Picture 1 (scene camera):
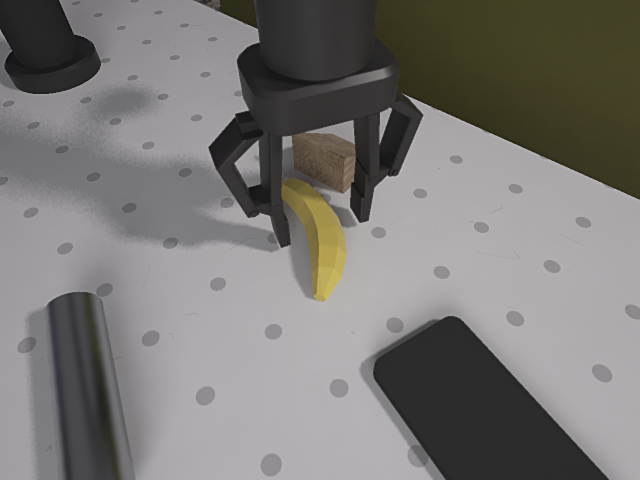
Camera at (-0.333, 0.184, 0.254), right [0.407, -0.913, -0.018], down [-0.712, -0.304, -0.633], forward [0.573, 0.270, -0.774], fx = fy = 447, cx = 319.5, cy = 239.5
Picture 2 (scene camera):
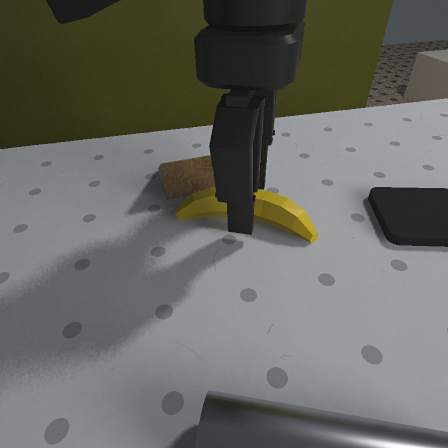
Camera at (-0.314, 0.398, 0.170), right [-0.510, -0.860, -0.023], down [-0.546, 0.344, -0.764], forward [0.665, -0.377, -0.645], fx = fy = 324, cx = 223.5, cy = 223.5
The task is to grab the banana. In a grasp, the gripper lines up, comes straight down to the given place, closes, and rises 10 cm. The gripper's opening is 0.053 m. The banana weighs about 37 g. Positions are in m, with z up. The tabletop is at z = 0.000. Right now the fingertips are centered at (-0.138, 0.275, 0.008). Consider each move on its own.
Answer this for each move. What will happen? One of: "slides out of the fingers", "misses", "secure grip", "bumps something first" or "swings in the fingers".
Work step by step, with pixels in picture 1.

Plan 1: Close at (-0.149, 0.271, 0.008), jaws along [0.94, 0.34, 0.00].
Open fingertips: (317, 267) and (322, 210)
Their height above the table: 0.008 m
Way in: a finger hits the banana at (321, 196).
Answer: bumps something first

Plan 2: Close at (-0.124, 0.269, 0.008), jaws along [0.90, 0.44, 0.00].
Open fingertips: (334, 189) and (338, 241)
Their height above the table: 0.008 m
Way in: a finger hits the wedge at (344, 159).
Answer: bumps something first

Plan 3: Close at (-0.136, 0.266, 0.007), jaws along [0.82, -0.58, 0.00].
Open fingertips: (301, 241) and (363, 212)
Their height above the table: 0.007 m
Way in: clear.
The fingers overlap it by 0.015 m from their tips.
Width at the pads: 0.027 m
Once gripped, the pads press on it head-on.
Weight: about 37 g
Center of mass: (315, 224), 0.006 m horizontally from the middle of where it's gripped
The pads can hold that.
Answer: secure grip
